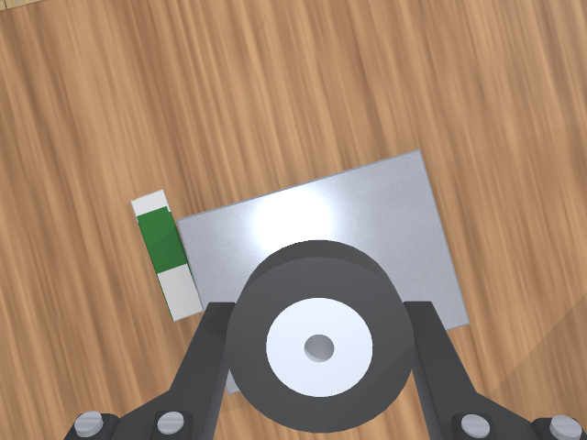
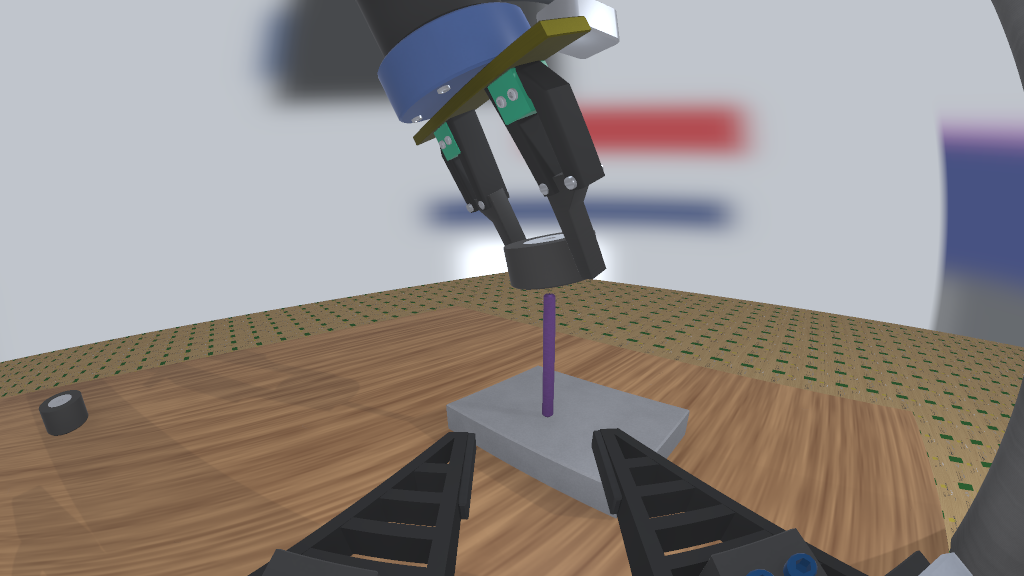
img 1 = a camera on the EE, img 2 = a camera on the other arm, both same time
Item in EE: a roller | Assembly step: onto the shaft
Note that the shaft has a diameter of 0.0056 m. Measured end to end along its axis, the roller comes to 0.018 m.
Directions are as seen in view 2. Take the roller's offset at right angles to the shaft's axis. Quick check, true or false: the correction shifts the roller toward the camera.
True

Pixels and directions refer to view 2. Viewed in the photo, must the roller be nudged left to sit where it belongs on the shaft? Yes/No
Yes

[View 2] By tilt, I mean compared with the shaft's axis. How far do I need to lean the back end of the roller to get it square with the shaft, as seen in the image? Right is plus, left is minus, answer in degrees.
10.3°

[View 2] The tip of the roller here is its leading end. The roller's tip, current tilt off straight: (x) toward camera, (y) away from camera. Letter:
y

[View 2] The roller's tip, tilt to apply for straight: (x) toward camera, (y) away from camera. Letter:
x
